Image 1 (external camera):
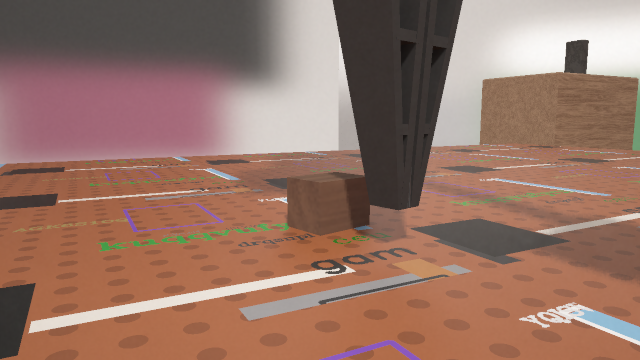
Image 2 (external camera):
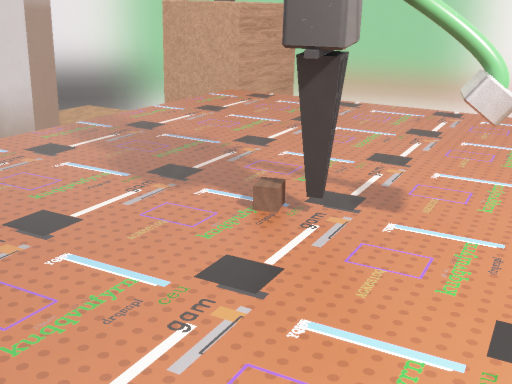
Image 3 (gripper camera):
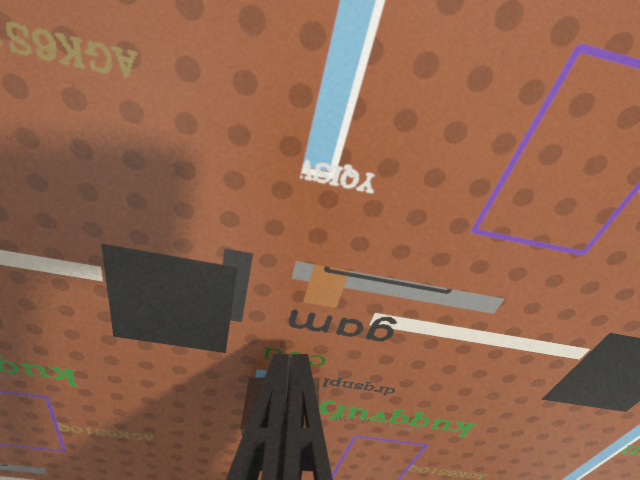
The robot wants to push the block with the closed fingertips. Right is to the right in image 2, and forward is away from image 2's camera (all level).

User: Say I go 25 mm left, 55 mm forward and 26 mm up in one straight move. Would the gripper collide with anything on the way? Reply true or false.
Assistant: false
